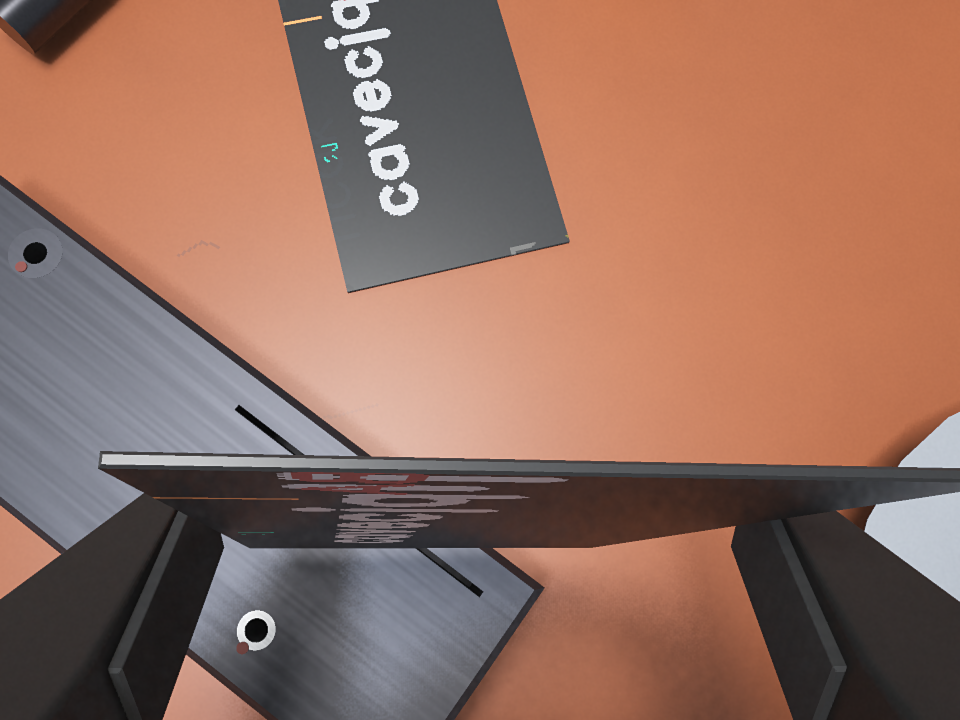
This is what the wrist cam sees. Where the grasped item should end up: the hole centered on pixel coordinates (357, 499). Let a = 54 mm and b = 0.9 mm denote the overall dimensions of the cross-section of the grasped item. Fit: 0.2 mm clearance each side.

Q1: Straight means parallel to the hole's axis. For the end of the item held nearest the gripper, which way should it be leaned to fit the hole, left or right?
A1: left
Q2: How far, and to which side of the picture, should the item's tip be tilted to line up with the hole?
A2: 7° to the right
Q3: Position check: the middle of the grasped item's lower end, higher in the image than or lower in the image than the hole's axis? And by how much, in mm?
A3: lower, 7.9 mm
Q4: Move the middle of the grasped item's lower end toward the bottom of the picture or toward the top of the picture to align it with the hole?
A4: up
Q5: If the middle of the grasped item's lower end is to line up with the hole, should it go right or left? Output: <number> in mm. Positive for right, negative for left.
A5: -12.2
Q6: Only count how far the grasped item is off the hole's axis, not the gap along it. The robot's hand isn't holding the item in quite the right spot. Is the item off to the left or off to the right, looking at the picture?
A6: It's off to the right.
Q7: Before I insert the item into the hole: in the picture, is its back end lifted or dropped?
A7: Lifted
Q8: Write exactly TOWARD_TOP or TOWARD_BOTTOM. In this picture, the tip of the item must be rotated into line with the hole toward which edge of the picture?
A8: TOWARD_TOP
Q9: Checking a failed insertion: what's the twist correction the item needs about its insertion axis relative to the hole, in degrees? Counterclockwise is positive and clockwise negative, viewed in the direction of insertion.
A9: -37°
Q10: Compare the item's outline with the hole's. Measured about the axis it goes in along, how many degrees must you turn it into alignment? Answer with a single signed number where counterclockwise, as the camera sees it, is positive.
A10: -37 degrees
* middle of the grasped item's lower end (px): x=426, y=545
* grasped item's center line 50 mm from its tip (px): x=486, y=519
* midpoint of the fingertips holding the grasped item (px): x=477, y=509
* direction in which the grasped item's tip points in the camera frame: [-0.18, 0.27, 0.95]
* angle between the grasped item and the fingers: 50 degrees
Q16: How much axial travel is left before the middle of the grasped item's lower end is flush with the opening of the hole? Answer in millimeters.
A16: Can't tell exactly when looking along the axis: probably 9 to 24 mm. A look from the side would help.
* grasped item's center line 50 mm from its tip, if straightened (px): x=425, y=545
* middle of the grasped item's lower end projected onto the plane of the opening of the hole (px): x=426, y=545
